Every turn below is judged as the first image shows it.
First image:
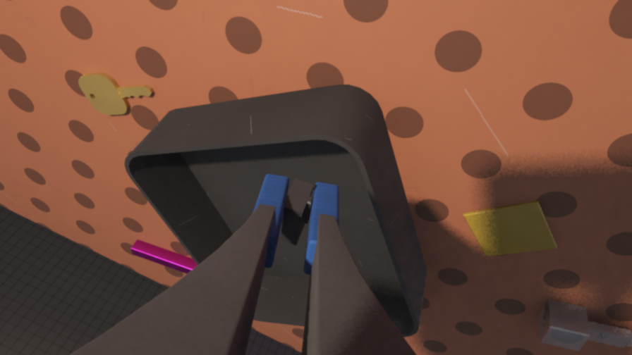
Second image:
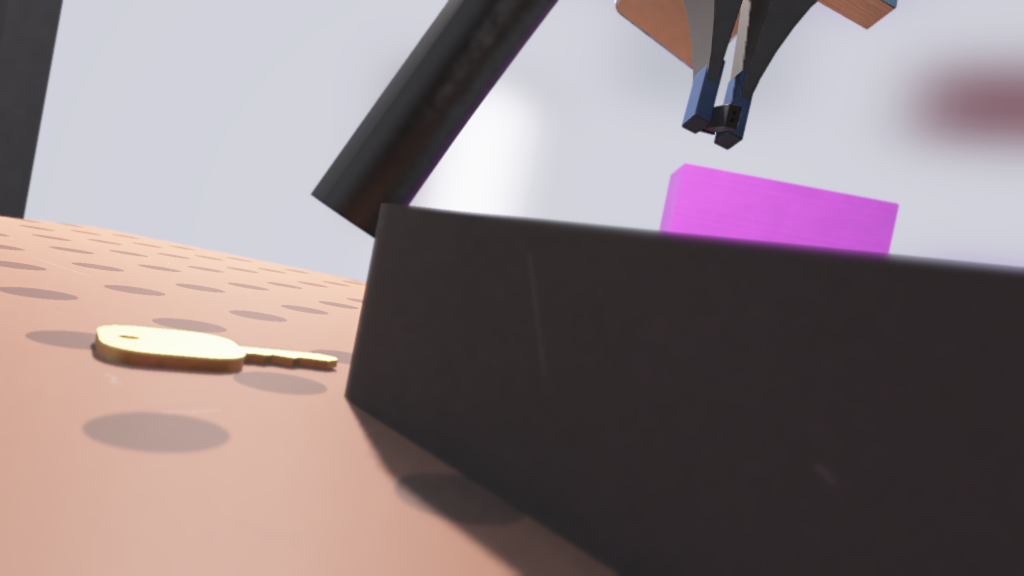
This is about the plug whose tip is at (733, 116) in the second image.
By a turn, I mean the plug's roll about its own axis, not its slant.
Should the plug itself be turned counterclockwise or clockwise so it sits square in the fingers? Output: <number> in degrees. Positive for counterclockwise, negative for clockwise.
12

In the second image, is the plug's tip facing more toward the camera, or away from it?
Toward

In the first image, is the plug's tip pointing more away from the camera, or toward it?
Away
